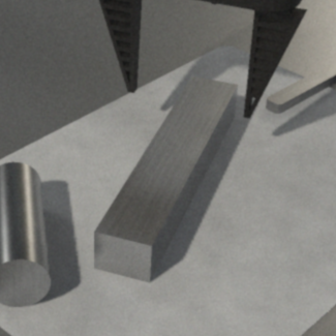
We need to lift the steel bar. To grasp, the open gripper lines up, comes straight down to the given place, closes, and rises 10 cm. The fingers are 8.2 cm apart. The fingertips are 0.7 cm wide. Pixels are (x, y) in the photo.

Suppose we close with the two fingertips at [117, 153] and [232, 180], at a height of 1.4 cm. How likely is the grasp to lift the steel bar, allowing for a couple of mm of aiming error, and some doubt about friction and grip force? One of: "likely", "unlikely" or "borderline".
borderline
